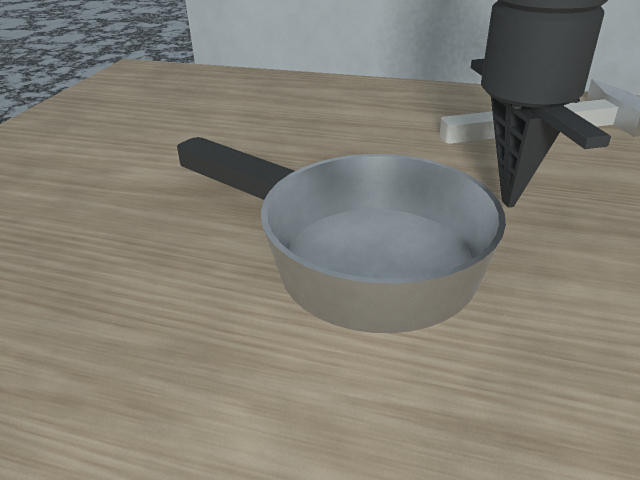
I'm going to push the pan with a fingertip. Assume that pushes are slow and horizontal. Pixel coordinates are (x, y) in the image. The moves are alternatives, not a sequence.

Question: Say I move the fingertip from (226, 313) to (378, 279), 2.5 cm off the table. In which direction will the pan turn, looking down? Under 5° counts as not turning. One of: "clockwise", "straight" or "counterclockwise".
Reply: counterclockwise

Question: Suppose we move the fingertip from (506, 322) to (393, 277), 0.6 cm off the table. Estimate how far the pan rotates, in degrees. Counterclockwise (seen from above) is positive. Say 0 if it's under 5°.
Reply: -8

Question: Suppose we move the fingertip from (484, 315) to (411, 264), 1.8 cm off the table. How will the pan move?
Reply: It slides along with almost no turn.

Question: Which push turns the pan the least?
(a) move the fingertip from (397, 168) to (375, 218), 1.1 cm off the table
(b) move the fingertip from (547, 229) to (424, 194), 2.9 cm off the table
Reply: (a)

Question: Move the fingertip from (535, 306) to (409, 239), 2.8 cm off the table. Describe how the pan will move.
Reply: It slides along with almost no turn.

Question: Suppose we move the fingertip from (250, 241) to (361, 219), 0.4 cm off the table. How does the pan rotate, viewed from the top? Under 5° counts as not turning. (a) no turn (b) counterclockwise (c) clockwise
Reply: c
